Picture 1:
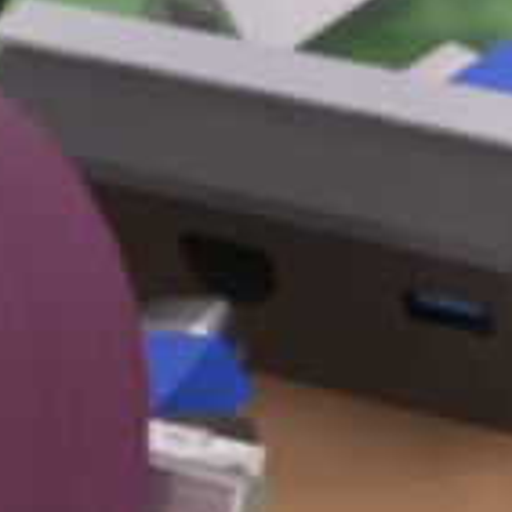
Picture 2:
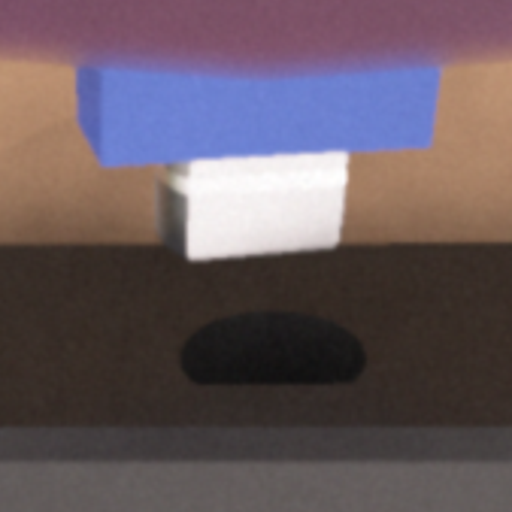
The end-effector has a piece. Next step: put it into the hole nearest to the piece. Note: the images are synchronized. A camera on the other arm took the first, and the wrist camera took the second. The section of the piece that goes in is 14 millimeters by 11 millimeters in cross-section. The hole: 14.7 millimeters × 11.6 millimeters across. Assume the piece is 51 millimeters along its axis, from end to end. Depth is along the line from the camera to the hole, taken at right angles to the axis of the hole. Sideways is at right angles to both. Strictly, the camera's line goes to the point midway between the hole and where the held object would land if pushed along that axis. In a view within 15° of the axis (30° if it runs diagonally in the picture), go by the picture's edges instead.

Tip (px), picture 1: x=202, y=320
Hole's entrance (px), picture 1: x=229, y=263
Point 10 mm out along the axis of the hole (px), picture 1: x=189, y=312
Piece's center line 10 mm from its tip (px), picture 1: x=156, y=372
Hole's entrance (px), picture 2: x=273, y=354
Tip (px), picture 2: x=247, y=232
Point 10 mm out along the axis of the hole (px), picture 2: x=273, y=239
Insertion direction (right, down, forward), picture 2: [0.00, 0.89, 0.45]
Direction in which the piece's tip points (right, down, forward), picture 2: [-0.06, 0.89, 0.45]
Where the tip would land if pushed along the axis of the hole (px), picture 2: x=248, y=350
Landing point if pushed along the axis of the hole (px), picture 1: x=243, y=270
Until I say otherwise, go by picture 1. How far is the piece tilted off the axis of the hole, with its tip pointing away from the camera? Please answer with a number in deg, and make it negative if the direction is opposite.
-2
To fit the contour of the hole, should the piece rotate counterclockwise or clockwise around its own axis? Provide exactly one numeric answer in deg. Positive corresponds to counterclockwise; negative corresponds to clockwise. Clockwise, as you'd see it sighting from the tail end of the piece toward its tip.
-18
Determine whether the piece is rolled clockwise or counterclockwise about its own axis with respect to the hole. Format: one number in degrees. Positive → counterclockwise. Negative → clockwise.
18
